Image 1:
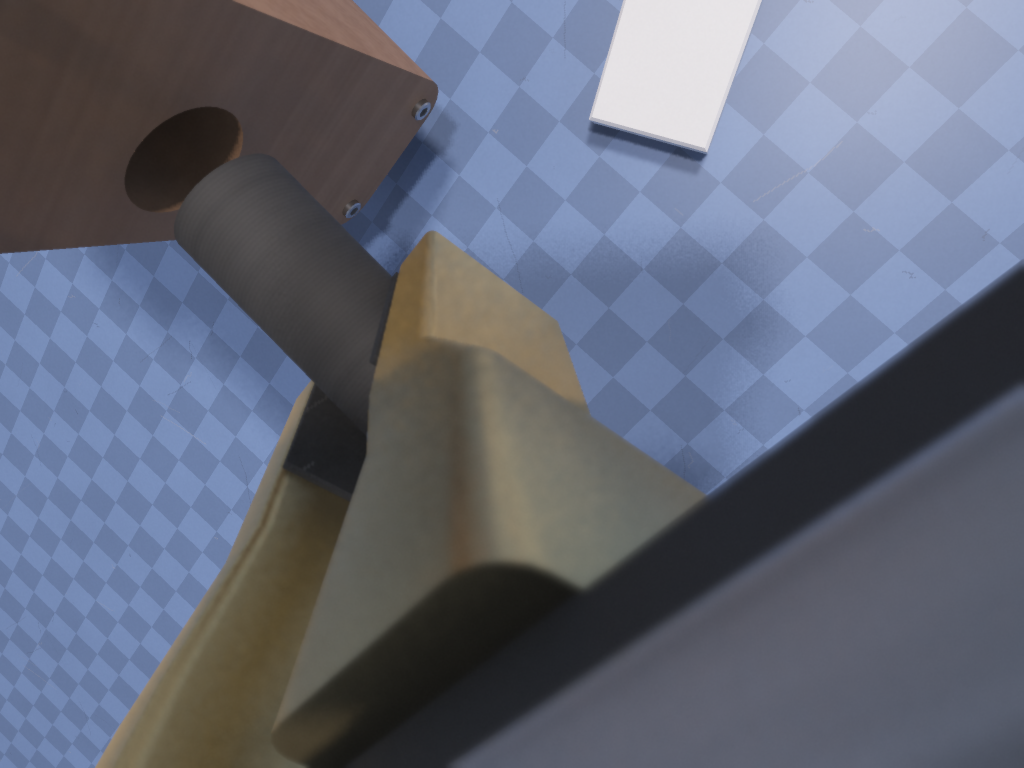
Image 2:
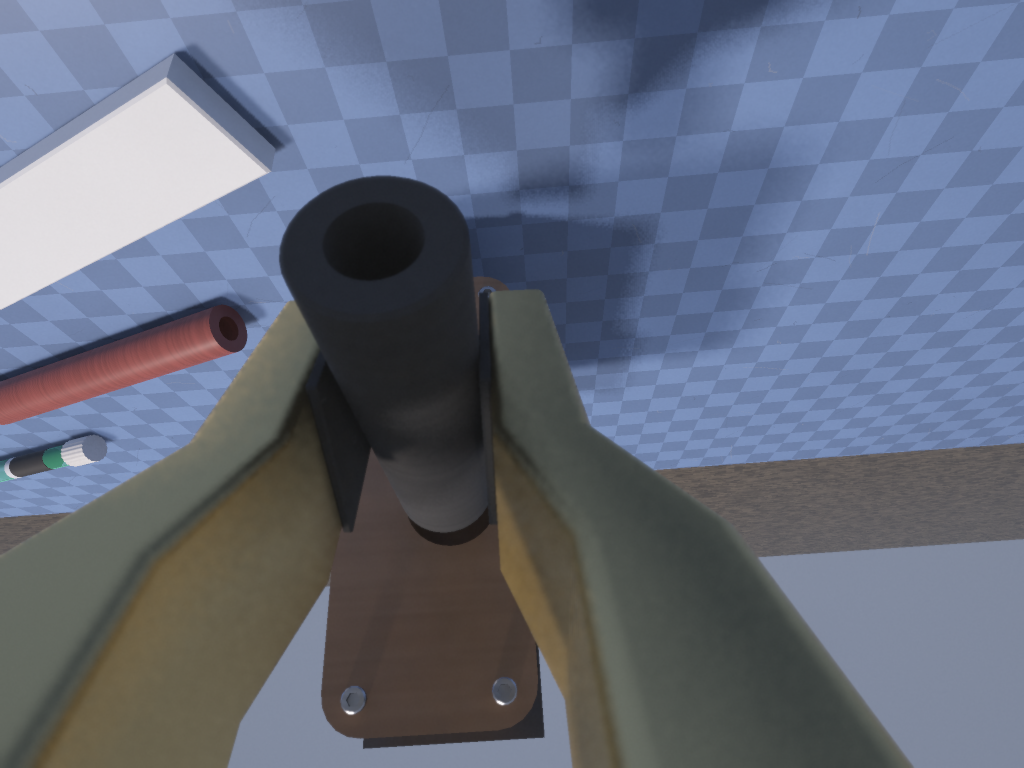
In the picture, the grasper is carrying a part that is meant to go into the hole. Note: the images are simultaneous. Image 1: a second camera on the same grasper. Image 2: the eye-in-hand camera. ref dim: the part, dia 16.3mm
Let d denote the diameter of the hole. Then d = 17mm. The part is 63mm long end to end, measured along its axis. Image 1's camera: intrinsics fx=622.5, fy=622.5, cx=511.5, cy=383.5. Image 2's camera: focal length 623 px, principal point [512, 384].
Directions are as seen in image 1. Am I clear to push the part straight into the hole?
Yes. It's lined up and straight, so guide it straight in.
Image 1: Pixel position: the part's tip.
[231, 204]
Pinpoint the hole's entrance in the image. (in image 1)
[187, 162]
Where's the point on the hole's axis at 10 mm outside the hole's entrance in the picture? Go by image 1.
[241, 217]
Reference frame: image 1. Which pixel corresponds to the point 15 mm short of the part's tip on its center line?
[313, 287]
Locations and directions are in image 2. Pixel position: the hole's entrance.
[451, 500]
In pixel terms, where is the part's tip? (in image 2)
[445, 486]
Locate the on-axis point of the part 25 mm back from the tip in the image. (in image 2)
[428, 426]
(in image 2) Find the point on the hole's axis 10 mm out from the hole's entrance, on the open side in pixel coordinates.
[446, 482]
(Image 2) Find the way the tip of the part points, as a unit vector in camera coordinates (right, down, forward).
[0.00, 0.48, 0.88]
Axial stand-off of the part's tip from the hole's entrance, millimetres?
8.0 mm
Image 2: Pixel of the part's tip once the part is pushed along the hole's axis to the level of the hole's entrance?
[450, 500]
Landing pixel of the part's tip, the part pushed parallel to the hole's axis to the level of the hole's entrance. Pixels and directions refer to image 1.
[188, 160]
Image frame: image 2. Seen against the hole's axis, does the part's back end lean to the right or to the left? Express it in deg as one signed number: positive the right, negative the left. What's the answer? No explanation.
0
